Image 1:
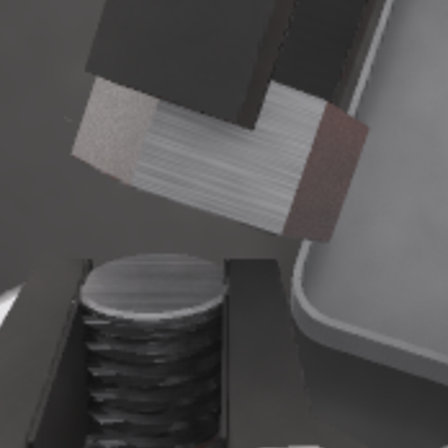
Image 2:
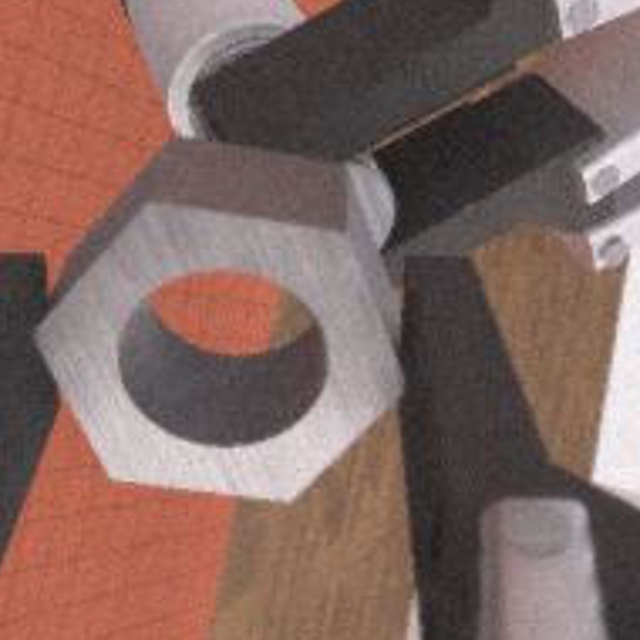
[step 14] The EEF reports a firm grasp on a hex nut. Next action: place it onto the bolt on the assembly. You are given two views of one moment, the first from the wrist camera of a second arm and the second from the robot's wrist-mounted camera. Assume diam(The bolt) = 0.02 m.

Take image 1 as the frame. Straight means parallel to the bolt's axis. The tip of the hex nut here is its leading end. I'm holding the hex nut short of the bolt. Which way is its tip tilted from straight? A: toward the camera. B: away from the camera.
A
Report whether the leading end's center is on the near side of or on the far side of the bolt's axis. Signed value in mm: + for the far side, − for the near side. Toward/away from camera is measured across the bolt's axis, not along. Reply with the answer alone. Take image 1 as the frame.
11
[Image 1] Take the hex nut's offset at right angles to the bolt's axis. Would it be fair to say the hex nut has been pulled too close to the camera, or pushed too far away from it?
pushed
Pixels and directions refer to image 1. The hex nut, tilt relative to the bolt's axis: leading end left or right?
left
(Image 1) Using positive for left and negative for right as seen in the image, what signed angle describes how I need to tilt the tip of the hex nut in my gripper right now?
-19.5°
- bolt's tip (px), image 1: [156, 281]
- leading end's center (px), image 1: [203, 200]
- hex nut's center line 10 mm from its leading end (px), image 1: [227, 130]
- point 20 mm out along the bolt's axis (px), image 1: [152, 123]
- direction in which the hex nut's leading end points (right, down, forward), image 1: [-0.33, 0.94, 0.04]
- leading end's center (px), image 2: [237, 277]
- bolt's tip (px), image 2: [324, 230]
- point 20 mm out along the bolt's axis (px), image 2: [384, 343]
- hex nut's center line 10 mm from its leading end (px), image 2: [230, 324]
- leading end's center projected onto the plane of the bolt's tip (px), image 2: [222, 240]
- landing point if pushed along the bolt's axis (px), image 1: [203, 246]
